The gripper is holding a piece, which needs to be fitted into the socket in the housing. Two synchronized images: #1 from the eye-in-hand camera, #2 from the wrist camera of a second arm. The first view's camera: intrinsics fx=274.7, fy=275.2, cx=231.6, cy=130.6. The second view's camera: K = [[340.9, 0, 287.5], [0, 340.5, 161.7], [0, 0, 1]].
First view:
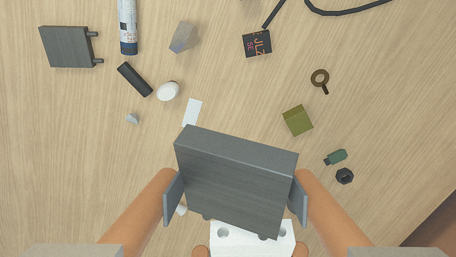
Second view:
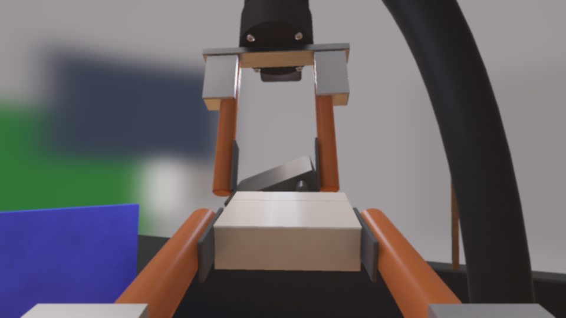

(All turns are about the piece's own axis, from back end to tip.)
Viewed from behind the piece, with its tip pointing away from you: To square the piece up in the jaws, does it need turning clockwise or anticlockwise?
anticlockwise

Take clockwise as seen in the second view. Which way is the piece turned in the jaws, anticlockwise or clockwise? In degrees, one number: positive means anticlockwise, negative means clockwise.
20

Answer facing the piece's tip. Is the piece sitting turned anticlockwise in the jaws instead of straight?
yes

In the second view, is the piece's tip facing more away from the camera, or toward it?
toward

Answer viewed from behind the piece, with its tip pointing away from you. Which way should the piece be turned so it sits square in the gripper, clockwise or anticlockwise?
anticlockwise
